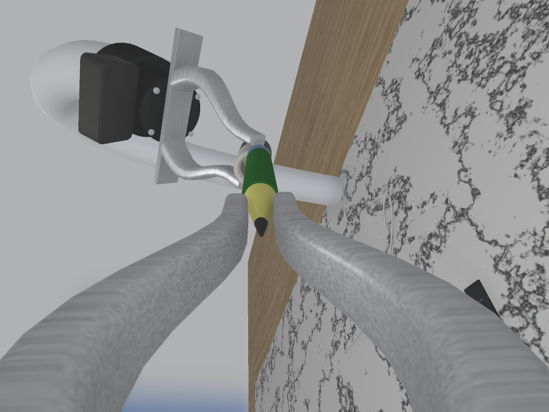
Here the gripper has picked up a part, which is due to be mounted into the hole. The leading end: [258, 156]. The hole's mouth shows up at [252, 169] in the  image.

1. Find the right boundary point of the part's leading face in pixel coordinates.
[268, 158]
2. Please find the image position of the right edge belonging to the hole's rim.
[263, 171]
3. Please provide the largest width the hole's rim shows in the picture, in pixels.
24 px
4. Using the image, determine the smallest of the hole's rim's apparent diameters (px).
23 px
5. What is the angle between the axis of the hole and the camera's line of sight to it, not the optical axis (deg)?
19 degrees
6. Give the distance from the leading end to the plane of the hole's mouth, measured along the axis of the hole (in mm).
0.8 mm
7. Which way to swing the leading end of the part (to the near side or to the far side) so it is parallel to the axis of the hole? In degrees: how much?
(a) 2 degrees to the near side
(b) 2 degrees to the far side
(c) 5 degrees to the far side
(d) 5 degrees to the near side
d
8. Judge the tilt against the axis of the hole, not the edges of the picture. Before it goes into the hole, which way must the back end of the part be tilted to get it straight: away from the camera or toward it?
The back end must be tilted 5° away from the camera.
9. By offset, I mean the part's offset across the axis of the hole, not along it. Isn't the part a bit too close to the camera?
Yes
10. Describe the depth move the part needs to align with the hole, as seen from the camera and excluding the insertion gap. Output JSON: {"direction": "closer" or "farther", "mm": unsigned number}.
{"direction": "farther", "mm": 9.5}
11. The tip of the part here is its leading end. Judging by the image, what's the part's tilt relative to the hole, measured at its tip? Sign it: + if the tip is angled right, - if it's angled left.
-2°
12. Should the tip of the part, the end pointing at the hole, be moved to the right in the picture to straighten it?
Yes
